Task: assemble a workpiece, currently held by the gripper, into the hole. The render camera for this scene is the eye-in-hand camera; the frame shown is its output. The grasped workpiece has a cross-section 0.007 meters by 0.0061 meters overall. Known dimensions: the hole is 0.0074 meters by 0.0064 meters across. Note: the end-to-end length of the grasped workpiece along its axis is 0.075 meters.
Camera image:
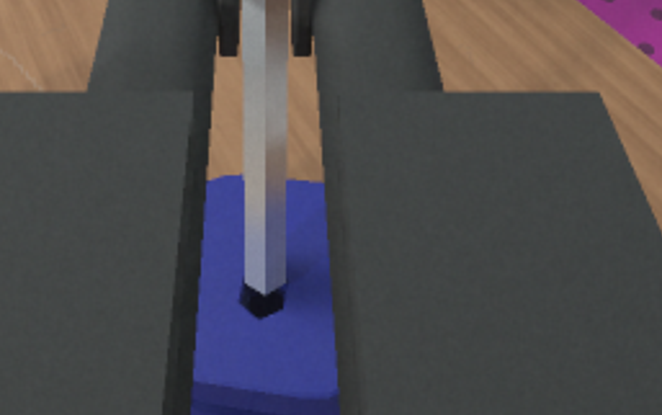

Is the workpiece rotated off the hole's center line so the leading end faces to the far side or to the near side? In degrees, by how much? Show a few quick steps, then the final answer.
If it were straight, the workpiece would be seen about 32° from end-on
It's seen about 36° from end-on
Its back end leans 36 - 32 = 4° to the far side, so its leading end points to the near side
Answer: Near side, 4°

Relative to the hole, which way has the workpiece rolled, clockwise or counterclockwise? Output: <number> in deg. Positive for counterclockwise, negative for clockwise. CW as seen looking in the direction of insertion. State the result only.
+11

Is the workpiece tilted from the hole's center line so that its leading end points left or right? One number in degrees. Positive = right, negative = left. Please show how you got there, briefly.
Leading end at [265, 273]
50 mm back along its center line: [265, 7]
If it were straight, that would be at [223, 29]
The difference has a component of 45.9 px right
At about 7.64 px/mm, that's 45.9 / 7.64 = 6.0 mm
Its back end leans asin(6.0 / 50) = 7° that way, so its leading end points left
Answer: -7

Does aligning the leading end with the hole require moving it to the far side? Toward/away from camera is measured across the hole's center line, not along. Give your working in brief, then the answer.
Leading end at [265, 273], hole at [263, 291]
Gap along the axis ≈ 1.5 mm
Pushed straight in, it lands at [266, 279]
Its miss has a component of 10.9 px to the far side
Scale that way ≈ 6.85 px/mm
Offset = 10.9 / 6.85 = 1.6 mm
Answer: No
